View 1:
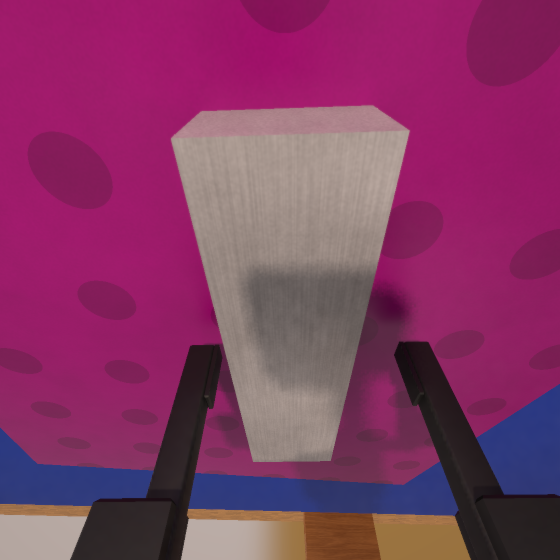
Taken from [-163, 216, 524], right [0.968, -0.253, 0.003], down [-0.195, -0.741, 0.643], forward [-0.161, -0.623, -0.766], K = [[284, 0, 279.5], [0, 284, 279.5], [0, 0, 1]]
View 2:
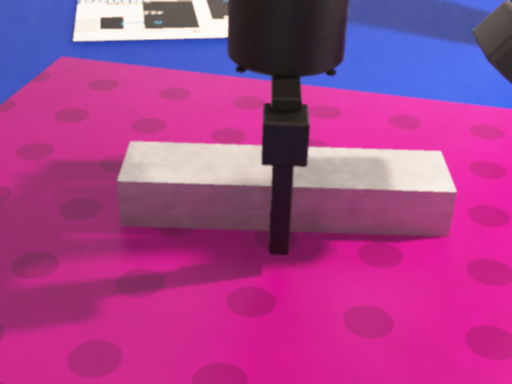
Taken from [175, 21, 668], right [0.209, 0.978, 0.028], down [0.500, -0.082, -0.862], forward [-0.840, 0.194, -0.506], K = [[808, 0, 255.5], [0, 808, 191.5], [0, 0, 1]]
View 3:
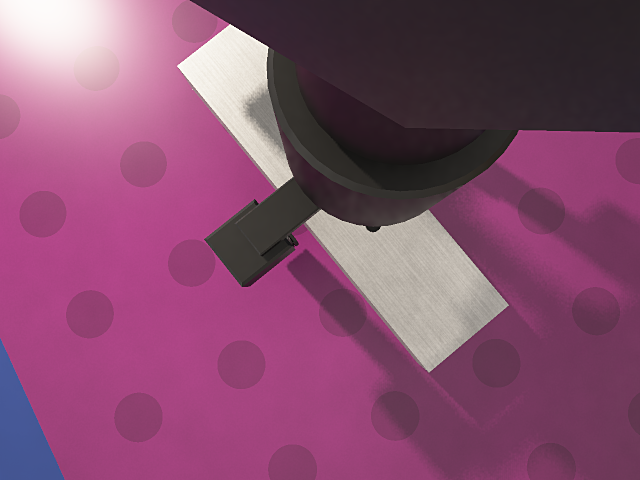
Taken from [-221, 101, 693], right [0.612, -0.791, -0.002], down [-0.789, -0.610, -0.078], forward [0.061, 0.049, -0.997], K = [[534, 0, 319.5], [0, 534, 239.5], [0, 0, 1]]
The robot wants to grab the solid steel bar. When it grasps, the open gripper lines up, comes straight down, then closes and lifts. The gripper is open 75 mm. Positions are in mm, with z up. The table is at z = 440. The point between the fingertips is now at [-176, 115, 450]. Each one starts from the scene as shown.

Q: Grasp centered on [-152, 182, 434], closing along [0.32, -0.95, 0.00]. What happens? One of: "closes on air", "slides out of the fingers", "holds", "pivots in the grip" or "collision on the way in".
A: collision on the way in

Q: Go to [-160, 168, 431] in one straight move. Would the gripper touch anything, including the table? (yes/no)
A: yes

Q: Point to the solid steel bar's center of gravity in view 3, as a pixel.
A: [338, 188]

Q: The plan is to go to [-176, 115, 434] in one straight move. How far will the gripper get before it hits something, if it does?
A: About 10 mm

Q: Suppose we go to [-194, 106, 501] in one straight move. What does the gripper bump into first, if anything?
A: Nothing
